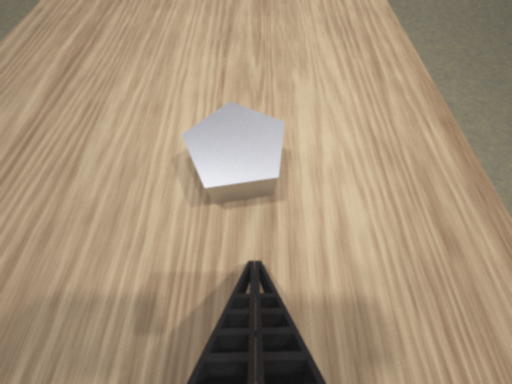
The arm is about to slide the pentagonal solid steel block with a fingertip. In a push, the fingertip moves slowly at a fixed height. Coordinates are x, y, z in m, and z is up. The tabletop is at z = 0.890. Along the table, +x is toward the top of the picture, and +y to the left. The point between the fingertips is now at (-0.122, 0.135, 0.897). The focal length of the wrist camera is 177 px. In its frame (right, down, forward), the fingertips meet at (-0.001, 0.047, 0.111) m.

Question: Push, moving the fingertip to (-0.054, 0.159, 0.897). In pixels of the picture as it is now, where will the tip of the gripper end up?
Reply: (224, 172)

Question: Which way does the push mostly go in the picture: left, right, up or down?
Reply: up

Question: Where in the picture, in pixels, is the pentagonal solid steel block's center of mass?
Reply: (238, 154)

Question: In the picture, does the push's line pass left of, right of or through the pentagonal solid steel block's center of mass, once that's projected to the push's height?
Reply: Left of it

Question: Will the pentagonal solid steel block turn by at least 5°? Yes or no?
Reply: Yes

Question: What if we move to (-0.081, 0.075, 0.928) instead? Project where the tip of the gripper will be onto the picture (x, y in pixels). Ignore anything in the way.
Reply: (363, 187)
